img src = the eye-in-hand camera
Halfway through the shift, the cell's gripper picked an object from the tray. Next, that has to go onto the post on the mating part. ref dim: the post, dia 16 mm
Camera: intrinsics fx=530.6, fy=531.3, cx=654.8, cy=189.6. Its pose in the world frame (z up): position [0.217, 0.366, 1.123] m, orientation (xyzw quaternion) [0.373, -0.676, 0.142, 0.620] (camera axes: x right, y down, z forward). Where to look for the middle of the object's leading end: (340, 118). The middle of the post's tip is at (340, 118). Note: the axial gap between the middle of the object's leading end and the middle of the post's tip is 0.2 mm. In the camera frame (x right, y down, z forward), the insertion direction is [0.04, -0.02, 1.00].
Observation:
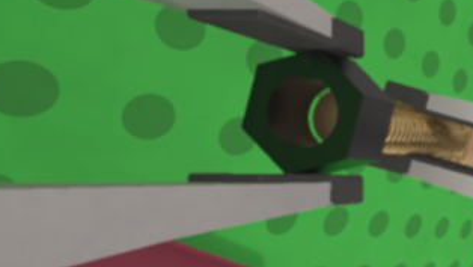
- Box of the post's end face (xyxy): [312, 89, 368, 147]
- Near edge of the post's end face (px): (368, 123)
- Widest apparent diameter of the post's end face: 58 px
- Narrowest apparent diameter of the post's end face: 56 px
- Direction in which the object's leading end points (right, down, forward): [0.04, -0.02, 1.00]
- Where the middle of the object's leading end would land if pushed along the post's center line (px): (341, 118)

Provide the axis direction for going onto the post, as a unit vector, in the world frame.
[-0.71, -0.68, -0.16]

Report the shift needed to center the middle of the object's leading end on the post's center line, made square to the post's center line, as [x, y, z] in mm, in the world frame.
[0.0, 0.1, -0.1]
